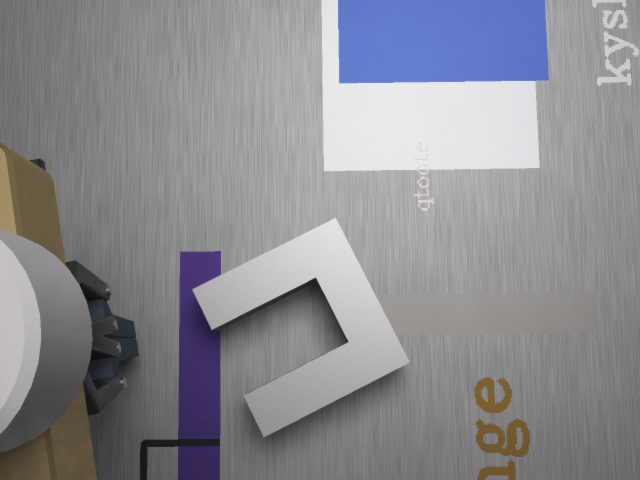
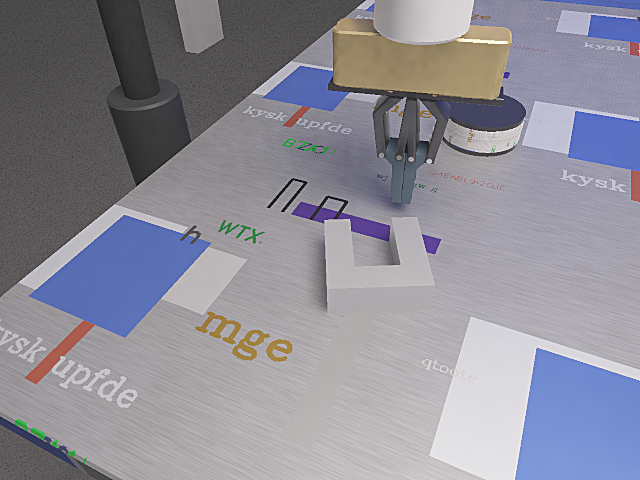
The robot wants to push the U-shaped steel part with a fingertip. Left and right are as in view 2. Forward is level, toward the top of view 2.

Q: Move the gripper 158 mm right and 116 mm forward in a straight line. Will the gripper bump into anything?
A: Yes.
